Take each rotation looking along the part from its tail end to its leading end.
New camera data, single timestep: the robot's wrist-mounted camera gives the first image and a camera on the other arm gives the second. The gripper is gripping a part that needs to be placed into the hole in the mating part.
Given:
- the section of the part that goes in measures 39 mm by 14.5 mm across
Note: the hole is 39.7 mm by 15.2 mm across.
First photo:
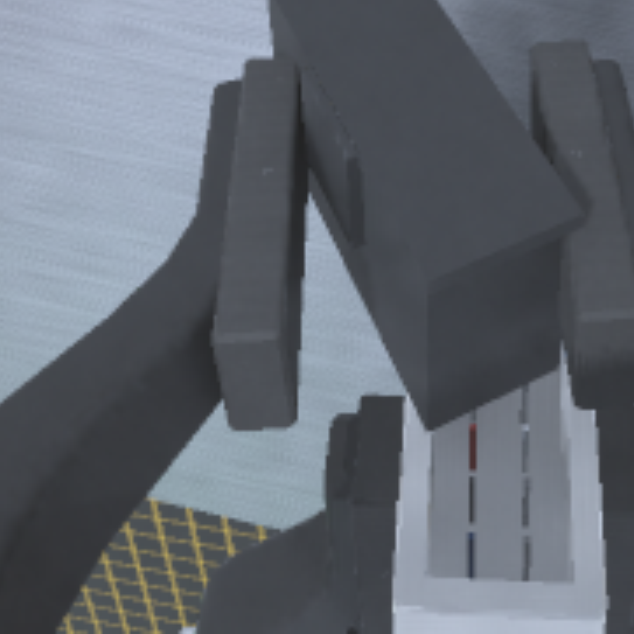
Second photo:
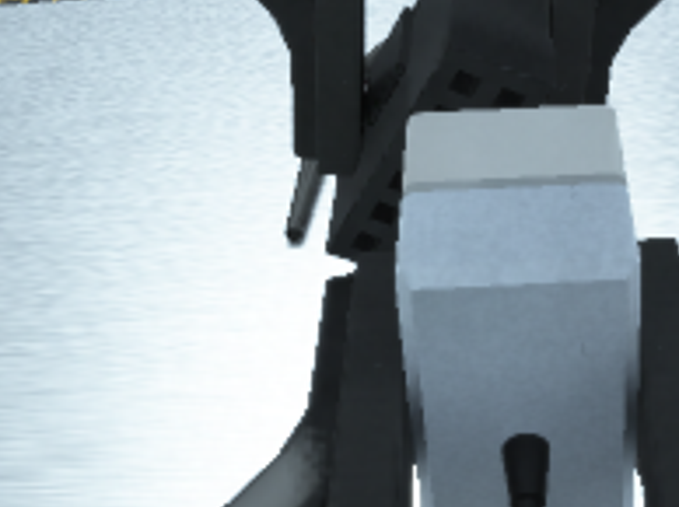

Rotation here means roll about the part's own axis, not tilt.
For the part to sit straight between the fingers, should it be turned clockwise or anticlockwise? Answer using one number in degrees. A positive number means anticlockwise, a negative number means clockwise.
-23.4
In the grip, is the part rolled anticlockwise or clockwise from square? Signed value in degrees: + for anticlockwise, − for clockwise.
23.4
